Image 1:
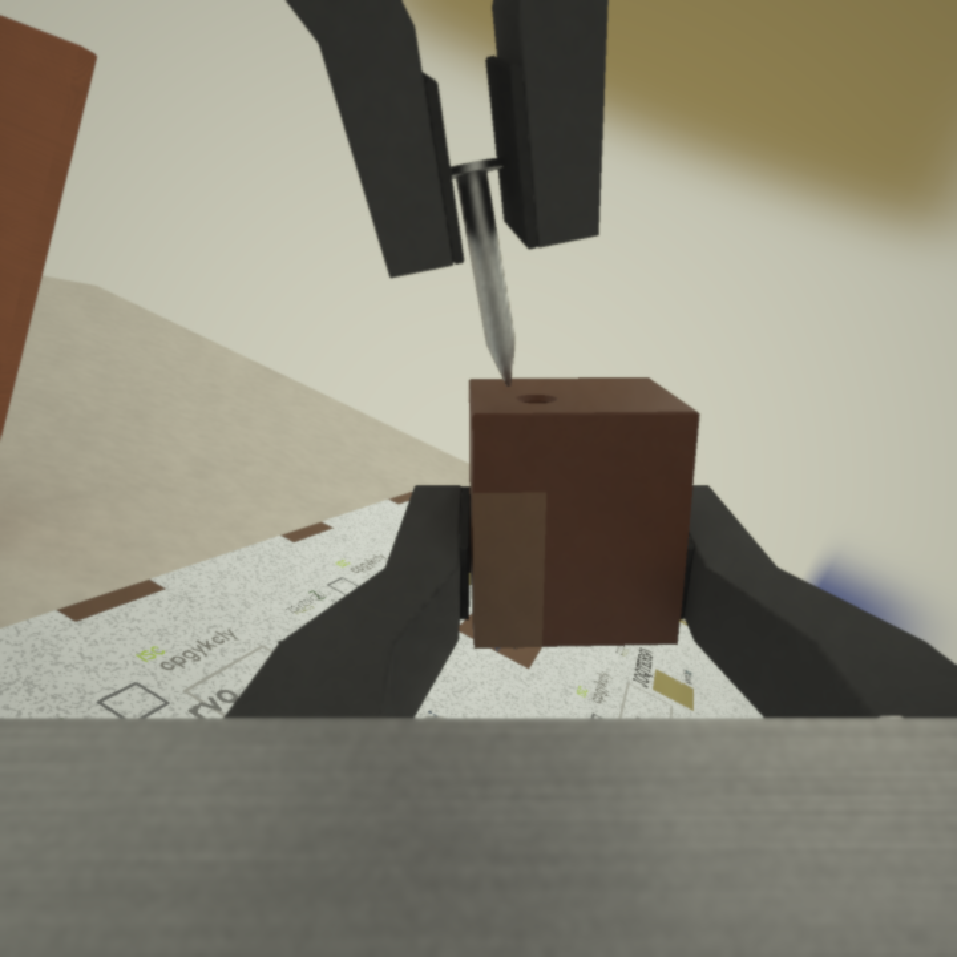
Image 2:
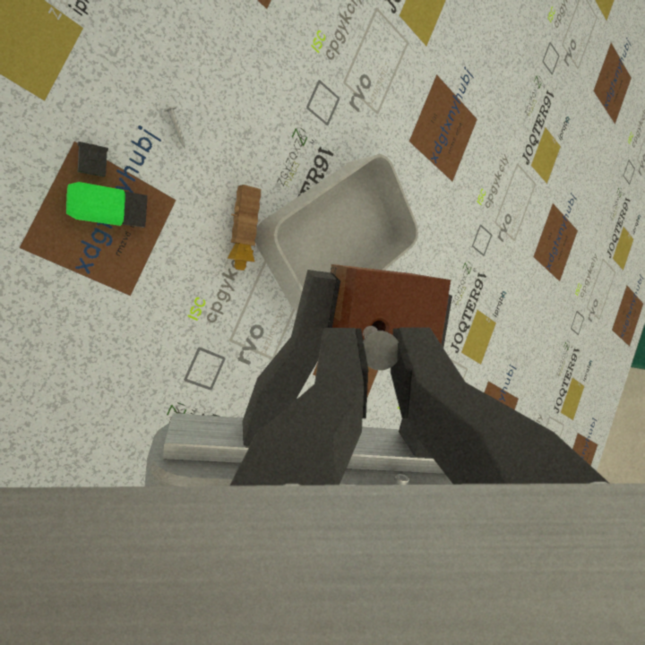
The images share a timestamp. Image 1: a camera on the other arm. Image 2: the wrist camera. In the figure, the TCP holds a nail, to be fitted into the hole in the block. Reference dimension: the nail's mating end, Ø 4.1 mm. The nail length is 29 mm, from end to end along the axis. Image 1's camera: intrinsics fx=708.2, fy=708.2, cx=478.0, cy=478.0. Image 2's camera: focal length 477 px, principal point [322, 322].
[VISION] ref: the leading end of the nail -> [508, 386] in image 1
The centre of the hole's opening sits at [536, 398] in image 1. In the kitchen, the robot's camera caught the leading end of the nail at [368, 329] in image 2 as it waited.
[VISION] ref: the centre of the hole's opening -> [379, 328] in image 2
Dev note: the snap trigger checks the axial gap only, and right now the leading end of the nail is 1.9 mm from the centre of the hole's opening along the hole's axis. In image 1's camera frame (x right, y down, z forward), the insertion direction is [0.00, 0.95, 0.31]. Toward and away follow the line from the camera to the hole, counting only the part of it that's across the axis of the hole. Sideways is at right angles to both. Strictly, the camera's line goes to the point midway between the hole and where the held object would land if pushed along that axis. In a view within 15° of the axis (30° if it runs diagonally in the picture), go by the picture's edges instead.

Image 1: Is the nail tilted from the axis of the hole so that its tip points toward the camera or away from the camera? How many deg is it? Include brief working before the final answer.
If it were straight, the nail would be seen about 79° from end-on
It's seen about 77° from end-on
Its rear end leans 79 - 77 = 2° toward the camera, so its tip points away from the camera
=> 2° away
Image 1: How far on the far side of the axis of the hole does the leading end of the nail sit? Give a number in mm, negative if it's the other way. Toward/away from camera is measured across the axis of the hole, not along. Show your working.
Image 1: tip at [508, 386], hole at [536, 398]
Image 2: tip at [368, 329], hole at [379, 328]
Let g be the gap along the axis, d the offset away from image 1's camera, and s the offset to the right in image 1
s ≈ -3.9 mm
In image 1 it looks 1.7 mm out along the axis: 0.98 g + 0.21 d = 1.7
In image 2 it looks 1.9 mm across the axis (down is positive): -0.95 d - 0.3 s = 1.9
Solving: g = 1.9 mm, d = -0.8 mm
=> -0.8
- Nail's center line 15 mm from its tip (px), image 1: [489, 276]
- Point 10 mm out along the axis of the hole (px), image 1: [537, 326]
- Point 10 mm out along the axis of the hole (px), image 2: [390, 334]
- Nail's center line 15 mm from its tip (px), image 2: [374, 339]
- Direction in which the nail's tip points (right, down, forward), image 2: [0.00, -0.16, 0.99]
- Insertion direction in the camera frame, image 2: [-0.19, -0.16, 0.97]
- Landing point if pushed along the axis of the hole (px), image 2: [366, 328]
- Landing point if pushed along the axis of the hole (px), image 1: [508, 399]
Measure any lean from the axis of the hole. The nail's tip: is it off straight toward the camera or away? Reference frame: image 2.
Away, by 9°.
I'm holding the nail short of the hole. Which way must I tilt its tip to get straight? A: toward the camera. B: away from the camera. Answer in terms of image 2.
A
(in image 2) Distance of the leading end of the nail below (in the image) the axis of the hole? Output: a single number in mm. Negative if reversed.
2.0
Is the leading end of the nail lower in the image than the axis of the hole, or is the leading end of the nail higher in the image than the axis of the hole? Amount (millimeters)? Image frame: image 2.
2.0 mm lower
